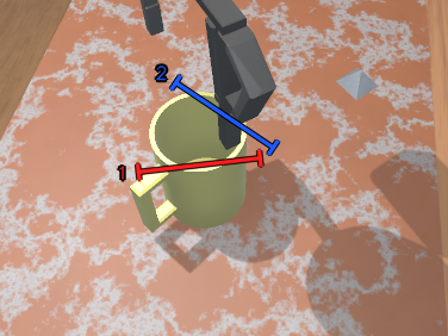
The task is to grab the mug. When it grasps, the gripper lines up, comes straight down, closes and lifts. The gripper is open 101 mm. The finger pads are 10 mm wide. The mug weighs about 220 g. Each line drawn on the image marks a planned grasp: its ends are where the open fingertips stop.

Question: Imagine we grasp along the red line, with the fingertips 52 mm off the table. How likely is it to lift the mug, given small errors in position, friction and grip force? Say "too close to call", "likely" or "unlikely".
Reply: likely
